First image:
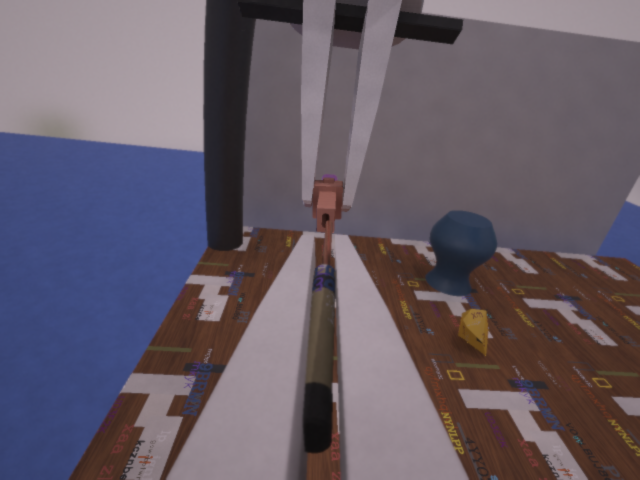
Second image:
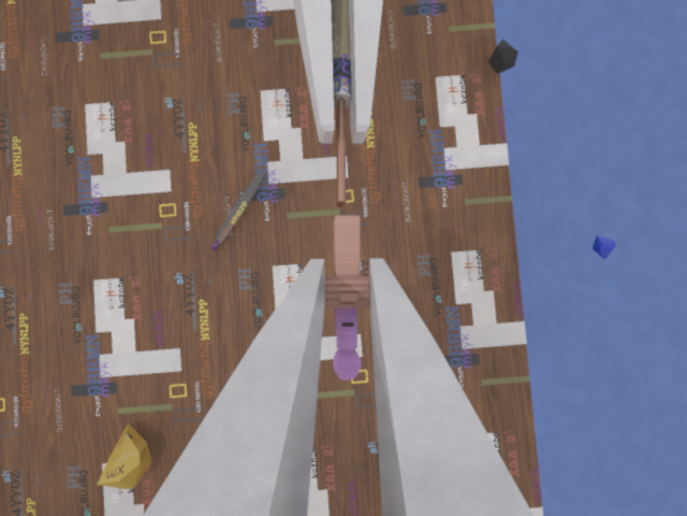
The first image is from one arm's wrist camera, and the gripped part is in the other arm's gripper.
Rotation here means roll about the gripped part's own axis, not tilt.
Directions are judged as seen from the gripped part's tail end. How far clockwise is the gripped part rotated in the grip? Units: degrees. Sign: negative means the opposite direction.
+4.8
